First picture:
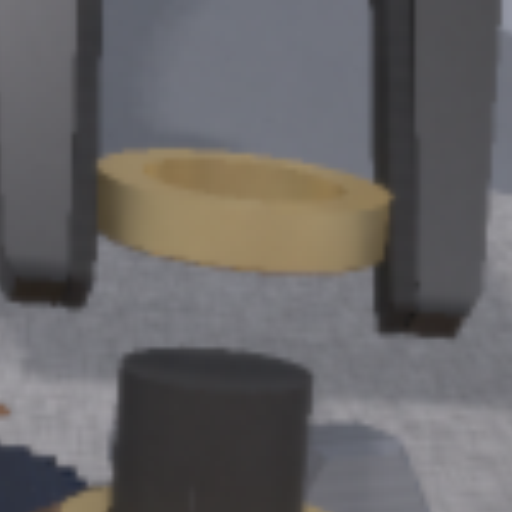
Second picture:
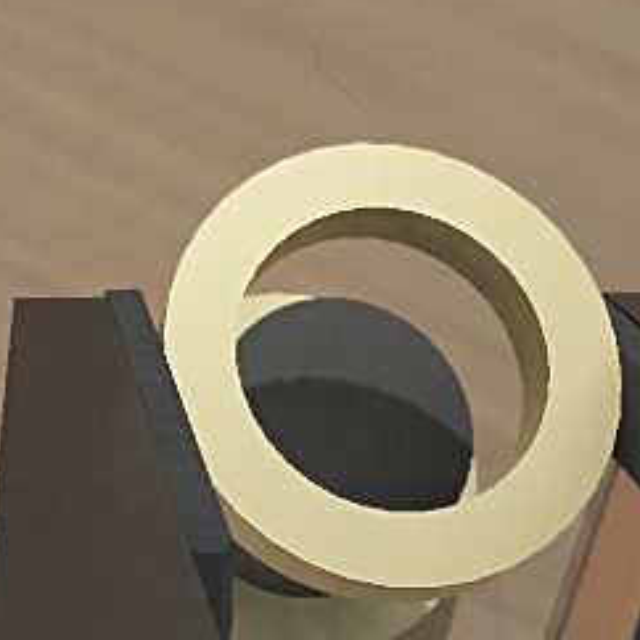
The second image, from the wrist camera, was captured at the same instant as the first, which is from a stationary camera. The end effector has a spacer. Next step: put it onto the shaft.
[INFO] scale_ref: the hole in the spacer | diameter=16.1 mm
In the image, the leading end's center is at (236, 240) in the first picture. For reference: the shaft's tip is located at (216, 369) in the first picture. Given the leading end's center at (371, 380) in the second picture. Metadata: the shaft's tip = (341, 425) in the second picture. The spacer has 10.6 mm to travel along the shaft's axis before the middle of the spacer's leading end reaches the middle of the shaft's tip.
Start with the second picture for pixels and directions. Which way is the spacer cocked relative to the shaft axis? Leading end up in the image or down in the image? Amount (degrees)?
1.3 degrees down
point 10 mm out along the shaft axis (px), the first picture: (225, 247)
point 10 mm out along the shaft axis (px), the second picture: (385, 383)
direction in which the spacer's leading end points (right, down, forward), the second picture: [-0.01, 0.44, 0.90]
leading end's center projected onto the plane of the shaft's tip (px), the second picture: (327, 424)
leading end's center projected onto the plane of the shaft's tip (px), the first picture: (227, 369)
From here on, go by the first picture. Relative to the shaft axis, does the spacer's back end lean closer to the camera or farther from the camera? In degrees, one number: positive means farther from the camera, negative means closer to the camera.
-1.0
